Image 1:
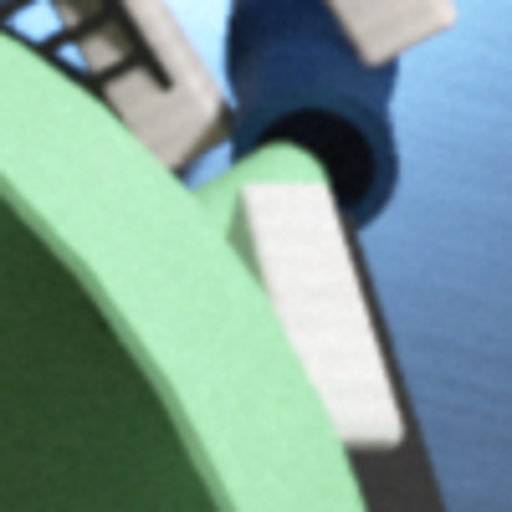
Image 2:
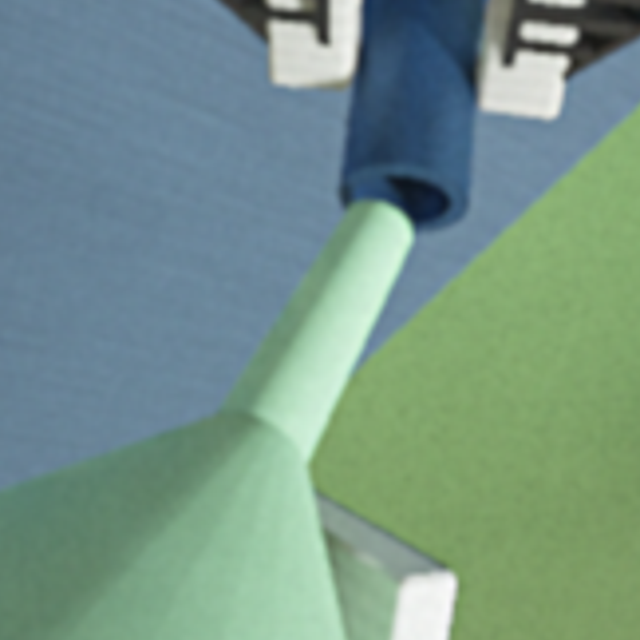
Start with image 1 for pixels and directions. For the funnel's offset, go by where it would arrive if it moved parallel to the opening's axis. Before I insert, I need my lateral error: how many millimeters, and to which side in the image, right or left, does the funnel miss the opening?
2.3 mm, left
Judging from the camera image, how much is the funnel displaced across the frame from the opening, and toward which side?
2.3 mm toward the left
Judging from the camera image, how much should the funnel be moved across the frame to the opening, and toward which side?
2.3 mm toward the right
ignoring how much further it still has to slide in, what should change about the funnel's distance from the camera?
make it closer
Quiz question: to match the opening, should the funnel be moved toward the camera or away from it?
Toward it
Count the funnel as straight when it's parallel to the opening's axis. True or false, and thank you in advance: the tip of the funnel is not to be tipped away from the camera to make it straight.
True
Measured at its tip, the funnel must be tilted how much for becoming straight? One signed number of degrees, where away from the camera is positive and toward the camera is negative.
-2°
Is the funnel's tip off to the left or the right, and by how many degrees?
The right, 21°
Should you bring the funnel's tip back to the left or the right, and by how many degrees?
The left, 21°
